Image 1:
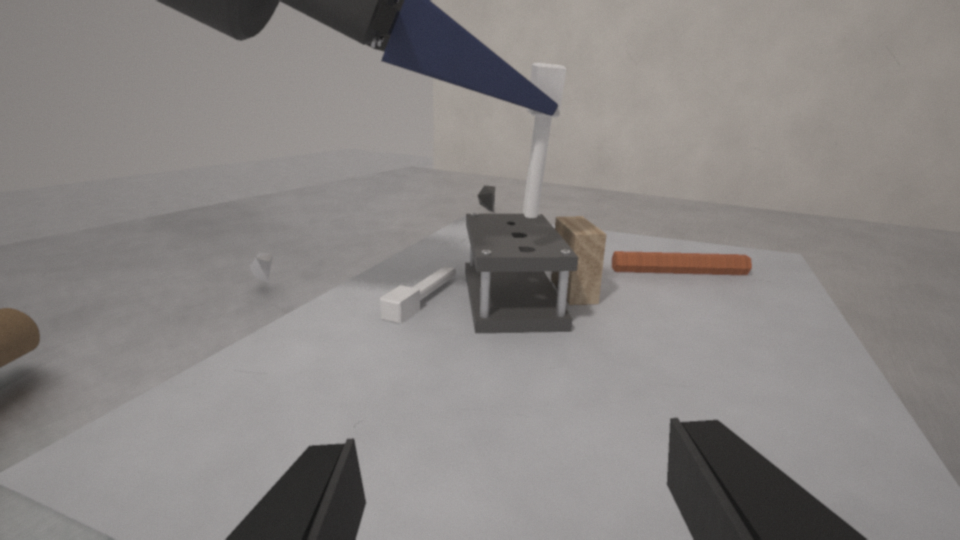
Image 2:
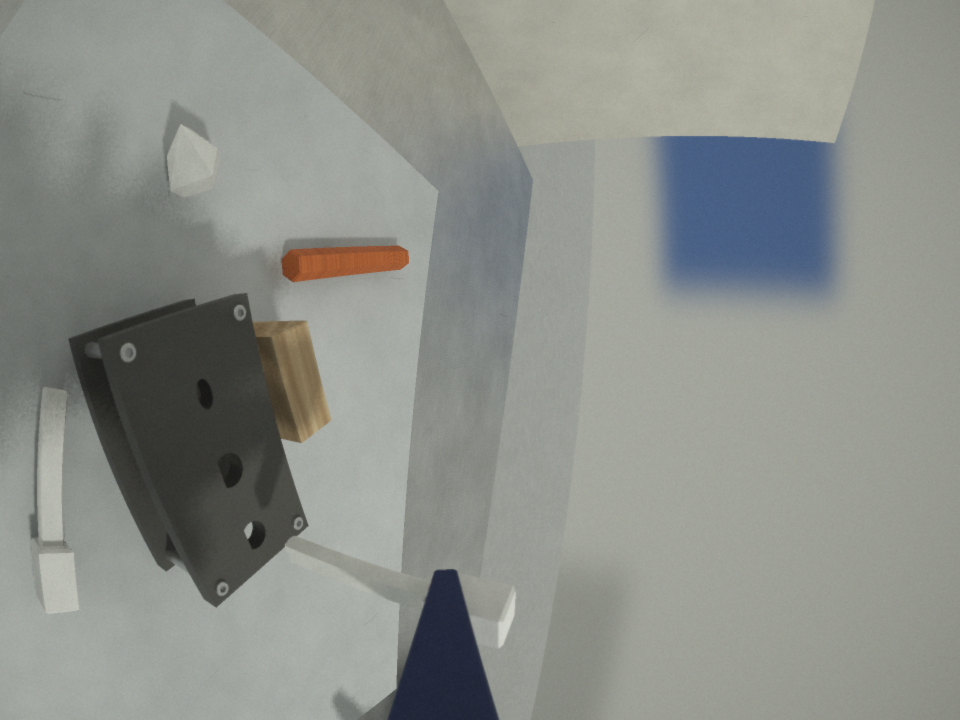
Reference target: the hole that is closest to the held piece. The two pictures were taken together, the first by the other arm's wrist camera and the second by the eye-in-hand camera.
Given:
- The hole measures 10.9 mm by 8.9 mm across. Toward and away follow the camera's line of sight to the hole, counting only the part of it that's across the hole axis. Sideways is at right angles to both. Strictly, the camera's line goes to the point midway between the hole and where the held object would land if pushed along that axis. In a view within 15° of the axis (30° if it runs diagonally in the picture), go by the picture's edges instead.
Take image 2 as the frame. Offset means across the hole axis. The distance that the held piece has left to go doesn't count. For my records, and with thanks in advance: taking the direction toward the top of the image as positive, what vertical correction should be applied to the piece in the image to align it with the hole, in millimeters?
-0.7 mm

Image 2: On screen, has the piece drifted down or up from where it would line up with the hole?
Up

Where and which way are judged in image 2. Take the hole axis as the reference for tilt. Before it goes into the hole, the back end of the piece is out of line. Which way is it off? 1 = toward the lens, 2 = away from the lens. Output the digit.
2
